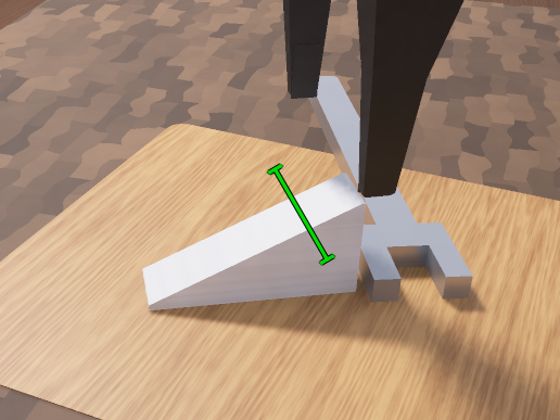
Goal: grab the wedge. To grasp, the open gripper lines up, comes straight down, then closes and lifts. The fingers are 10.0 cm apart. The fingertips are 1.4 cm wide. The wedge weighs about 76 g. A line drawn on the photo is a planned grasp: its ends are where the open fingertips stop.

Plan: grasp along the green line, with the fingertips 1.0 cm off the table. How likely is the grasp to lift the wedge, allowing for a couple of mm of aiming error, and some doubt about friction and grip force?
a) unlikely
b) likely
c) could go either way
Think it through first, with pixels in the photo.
Open fingertips: [275, 169] and [327, 259]
Way in: a finger hits the wedge at [346, 192].
Answer: a
